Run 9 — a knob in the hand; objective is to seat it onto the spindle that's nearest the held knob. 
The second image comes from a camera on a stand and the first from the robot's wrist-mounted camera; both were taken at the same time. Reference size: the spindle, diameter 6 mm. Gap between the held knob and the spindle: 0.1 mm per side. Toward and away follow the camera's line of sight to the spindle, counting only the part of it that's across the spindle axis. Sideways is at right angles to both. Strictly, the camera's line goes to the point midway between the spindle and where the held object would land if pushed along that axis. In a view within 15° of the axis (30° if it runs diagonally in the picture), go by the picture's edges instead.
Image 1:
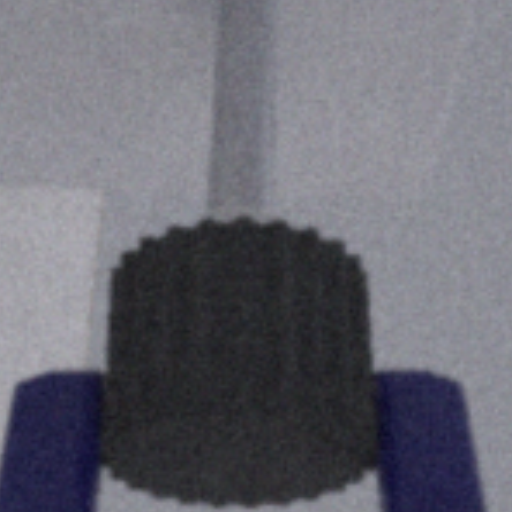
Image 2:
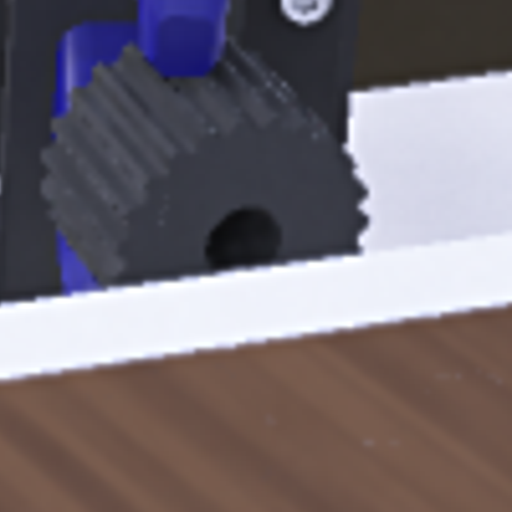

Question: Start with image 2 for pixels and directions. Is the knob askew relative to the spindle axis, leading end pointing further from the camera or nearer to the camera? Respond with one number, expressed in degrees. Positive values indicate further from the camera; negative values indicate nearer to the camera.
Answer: 1
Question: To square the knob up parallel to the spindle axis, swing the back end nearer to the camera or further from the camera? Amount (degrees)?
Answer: further, 1°
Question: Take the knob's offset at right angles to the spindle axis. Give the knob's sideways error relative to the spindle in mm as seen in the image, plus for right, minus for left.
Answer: +3.7 mm
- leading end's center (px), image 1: [239, 284]
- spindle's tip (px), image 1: [239, 223]
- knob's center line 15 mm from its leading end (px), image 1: [239, 456]
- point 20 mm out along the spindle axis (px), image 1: [229, 433]
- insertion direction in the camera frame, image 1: [0.04, -0.89, 0.45]
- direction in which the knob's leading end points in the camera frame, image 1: [0.00, -0.89, 0.46]
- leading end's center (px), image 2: [243, 243]
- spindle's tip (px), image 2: [233, 306]
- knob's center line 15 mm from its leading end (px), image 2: [168, 155]
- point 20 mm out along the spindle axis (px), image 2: [129, 193]
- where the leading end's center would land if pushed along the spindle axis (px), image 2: [291, 293]
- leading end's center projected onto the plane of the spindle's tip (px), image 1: [243, 194]
